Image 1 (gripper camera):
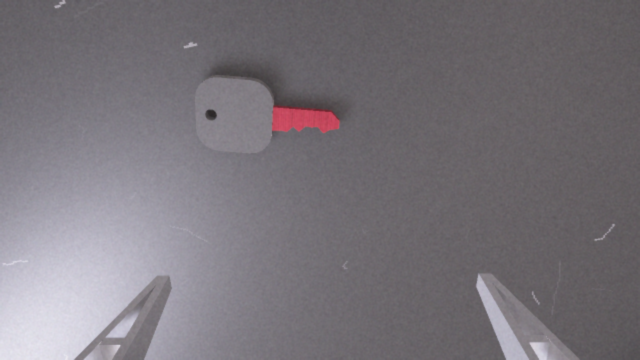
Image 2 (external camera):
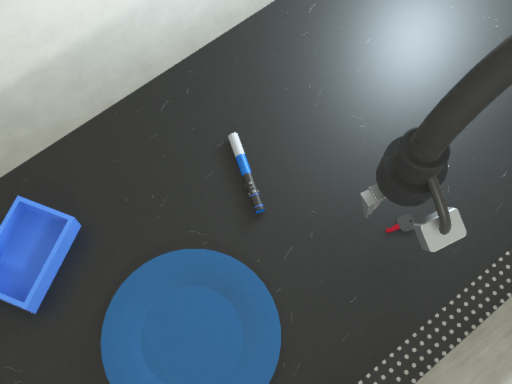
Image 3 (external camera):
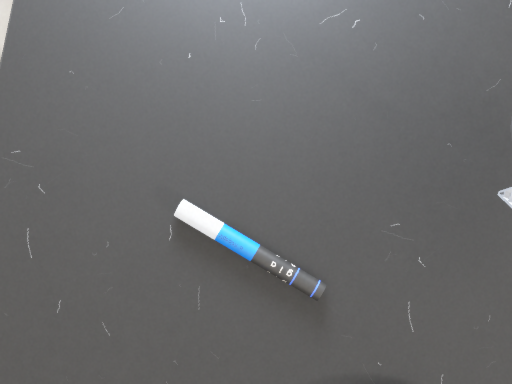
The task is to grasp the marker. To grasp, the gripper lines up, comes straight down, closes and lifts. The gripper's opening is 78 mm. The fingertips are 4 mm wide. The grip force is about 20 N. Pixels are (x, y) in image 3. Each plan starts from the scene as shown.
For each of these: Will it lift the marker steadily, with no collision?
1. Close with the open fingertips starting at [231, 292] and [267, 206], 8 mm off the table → Yes
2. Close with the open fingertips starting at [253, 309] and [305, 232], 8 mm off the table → Yes
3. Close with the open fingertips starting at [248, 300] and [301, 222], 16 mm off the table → No
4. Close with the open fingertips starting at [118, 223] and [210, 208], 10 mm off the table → No
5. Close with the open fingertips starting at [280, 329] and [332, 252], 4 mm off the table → Yes
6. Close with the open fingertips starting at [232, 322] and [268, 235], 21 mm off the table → No
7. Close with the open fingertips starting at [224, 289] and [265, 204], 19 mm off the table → No
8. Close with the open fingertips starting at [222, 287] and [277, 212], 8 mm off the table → Yes
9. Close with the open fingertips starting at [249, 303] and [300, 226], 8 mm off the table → Yes
